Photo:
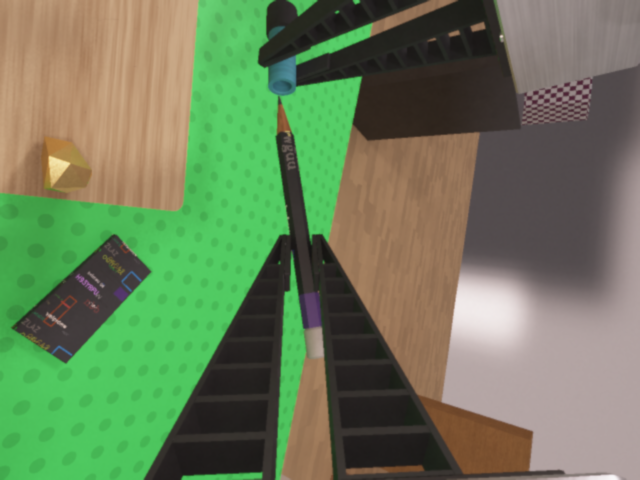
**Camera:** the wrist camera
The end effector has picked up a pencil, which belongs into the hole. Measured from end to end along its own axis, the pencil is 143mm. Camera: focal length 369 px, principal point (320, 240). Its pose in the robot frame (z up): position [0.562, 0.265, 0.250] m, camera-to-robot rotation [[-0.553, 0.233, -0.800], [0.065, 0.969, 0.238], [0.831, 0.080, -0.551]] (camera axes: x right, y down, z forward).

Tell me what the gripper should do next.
Tilt the pencil's rear end 8 degrees left, pivoting on its leading end. Move the pencil 2.0 mm right and 12.2 mm away from the camera. Then slide it straight in.
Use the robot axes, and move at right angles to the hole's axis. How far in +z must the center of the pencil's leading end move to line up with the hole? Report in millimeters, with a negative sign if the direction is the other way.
-5.8
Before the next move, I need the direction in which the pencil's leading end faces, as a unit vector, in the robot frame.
[-0.31, -0.90, -0.32]
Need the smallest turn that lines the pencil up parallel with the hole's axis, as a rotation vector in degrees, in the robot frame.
[-5, 3, -4]
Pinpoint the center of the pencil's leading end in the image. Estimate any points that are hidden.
(278, 96)
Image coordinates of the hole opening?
(282, 87)
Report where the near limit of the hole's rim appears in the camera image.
(282, 81)
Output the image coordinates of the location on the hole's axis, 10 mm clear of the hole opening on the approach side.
(282, 102)
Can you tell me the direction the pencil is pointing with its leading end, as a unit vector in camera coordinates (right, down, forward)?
[-0.16, -0.97, 0.21]
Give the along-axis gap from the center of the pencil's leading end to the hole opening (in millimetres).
14.7 mm
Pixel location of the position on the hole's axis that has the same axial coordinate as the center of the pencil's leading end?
(282, 108)
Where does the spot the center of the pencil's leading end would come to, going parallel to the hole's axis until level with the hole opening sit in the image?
(278, 73)
